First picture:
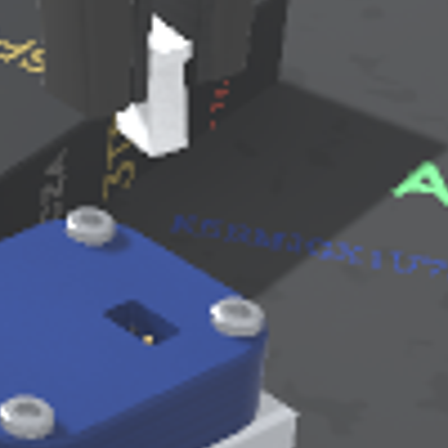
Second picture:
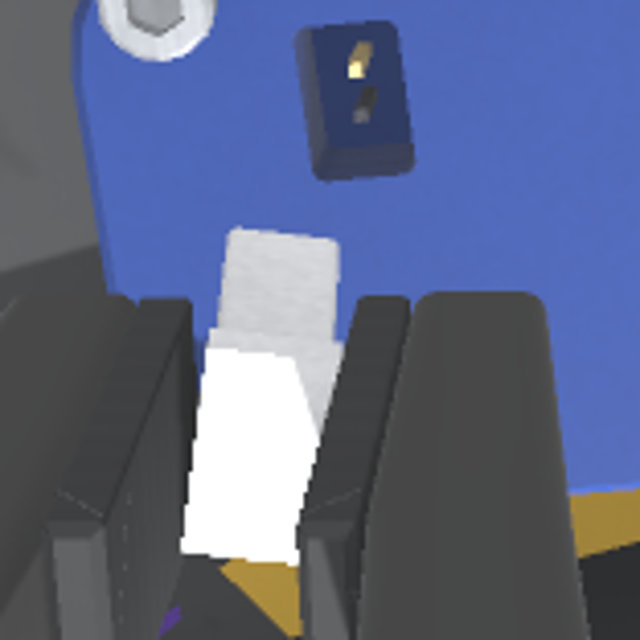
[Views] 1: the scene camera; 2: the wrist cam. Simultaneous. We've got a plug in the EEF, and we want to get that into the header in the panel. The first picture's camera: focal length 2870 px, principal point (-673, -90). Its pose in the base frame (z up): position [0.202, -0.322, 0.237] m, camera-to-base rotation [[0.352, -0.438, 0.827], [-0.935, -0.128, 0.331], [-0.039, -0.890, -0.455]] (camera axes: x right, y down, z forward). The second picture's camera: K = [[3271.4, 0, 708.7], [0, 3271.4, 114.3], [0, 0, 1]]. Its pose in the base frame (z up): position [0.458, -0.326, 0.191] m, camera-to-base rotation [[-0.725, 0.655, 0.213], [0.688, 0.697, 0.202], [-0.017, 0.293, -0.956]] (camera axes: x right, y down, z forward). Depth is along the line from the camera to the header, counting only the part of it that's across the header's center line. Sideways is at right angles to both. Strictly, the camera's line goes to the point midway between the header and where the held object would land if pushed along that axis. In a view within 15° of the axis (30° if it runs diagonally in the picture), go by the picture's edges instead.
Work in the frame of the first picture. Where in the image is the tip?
(152, 138)
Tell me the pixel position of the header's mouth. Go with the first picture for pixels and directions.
(142, 322)
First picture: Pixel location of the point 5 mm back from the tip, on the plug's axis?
(150, 102)
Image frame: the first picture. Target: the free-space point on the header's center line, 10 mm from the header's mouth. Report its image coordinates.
(149, 254)
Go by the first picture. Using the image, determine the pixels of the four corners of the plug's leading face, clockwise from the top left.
(116, 129), (153, 118), (189, 147), (151, 159)
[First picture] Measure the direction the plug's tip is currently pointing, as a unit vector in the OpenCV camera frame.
[0.17, 0.89, 0.42]
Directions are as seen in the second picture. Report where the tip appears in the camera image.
(274, 311)
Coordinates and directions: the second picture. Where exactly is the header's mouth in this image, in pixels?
(354, 101)
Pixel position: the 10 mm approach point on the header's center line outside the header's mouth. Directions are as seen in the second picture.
(330, 159)
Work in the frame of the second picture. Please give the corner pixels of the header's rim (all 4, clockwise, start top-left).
(291, 28), (396, 18), (417, 173), (313, 183)
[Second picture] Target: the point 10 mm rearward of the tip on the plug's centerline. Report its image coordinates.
(265, 410)
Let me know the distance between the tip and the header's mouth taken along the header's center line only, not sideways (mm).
25.1
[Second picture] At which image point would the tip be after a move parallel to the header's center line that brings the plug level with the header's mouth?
(342, 144)
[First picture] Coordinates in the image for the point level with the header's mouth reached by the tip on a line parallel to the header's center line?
(134, 311)
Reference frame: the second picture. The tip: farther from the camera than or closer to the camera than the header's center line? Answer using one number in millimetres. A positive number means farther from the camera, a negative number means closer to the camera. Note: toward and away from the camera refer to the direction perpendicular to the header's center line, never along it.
+2.5
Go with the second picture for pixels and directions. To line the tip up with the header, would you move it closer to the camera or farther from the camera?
closer
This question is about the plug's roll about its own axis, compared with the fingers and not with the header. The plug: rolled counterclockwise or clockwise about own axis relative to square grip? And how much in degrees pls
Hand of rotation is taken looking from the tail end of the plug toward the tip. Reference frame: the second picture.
10° clockwise
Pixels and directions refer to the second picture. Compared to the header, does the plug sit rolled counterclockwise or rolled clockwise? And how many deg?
15° clockwise
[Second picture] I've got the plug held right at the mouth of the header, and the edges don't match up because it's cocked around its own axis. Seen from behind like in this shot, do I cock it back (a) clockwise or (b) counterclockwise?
b
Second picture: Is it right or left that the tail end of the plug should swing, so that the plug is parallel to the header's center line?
left
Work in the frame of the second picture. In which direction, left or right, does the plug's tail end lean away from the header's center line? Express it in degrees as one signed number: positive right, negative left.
+7
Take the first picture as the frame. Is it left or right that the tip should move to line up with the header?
right
